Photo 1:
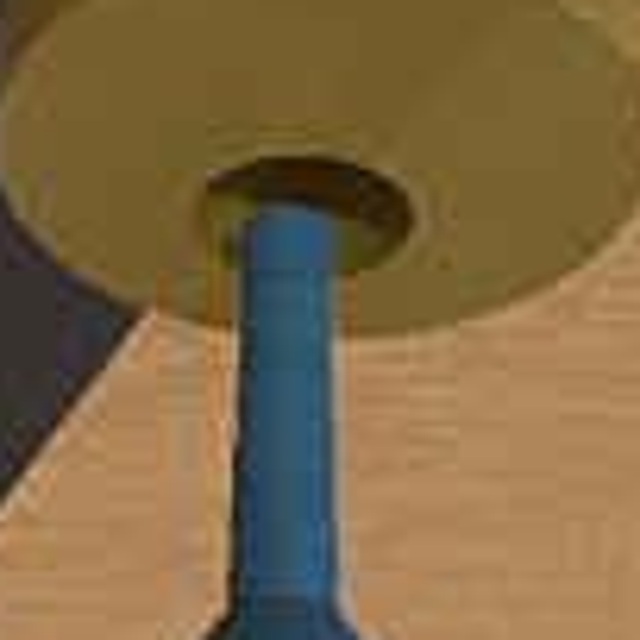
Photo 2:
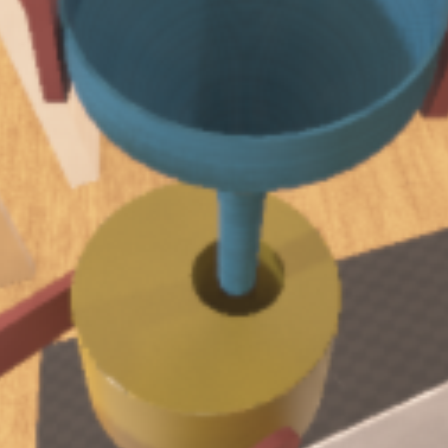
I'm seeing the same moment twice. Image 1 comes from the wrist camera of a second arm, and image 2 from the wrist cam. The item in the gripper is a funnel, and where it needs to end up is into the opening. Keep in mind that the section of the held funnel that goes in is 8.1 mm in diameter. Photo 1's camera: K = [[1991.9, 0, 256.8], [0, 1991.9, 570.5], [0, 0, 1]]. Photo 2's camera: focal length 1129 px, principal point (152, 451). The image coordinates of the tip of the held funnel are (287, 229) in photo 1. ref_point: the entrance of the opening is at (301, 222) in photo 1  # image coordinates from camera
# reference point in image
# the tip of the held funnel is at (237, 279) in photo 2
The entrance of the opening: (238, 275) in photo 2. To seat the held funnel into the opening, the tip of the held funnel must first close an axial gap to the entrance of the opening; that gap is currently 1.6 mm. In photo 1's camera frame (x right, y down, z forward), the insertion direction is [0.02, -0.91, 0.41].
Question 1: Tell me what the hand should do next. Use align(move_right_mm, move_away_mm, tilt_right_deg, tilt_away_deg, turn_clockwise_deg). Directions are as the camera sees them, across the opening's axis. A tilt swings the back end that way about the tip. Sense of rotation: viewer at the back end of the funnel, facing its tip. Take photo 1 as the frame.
align(1.1, 1.3, 0, 0, 0)

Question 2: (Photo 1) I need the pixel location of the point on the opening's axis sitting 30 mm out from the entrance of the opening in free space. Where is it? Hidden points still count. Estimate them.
(298, 573)

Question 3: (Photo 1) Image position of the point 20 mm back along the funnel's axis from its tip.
(284, 460)

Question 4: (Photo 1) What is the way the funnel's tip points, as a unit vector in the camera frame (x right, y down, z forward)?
[0.02, -0.91, 0.41]

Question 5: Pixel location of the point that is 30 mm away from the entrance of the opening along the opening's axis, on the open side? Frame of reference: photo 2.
(243, 177)

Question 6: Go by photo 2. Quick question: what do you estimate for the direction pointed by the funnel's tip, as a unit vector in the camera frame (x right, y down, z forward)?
[0.04, 0.38, 0.93]

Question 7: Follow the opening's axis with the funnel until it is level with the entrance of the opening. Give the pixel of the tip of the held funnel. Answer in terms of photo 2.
(237, 283)

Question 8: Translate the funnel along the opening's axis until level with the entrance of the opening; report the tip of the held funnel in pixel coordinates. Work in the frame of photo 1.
(287, 212)
